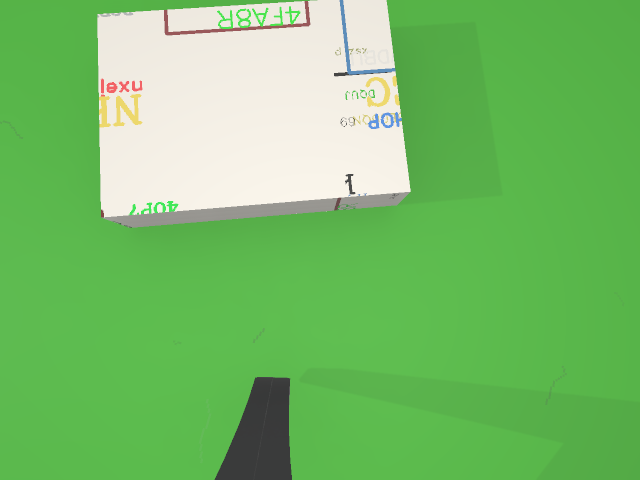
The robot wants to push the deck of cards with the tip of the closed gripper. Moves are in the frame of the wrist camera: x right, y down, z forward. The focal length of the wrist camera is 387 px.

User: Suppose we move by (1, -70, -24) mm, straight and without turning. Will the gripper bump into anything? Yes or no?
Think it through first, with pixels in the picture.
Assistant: Path of the gripper's tip: (273, 382) to (264, 131)
Height above the table: 7 mm to 40 mm
Nothing is in the way.
Answer: No

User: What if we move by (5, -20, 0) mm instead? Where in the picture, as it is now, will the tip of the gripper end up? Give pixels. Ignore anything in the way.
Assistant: (289, 317)
